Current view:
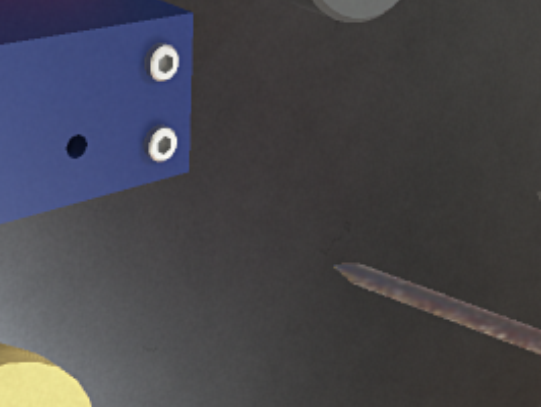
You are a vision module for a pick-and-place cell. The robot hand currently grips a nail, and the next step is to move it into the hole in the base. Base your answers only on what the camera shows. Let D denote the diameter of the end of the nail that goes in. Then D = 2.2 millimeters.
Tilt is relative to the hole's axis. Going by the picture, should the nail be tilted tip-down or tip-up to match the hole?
tip-up
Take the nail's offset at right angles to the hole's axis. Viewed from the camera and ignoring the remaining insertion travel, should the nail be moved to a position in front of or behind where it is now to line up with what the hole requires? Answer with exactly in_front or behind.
in_front
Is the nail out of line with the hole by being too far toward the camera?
No
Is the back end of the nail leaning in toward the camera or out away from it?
toward
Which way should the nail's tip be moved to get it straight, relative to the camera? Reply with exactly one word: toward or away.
toward
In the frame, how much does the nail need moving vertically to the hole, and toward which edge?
1.1 mm, toward the bottom edge
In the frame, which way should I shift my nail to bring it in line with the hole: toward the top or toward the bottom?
bottom
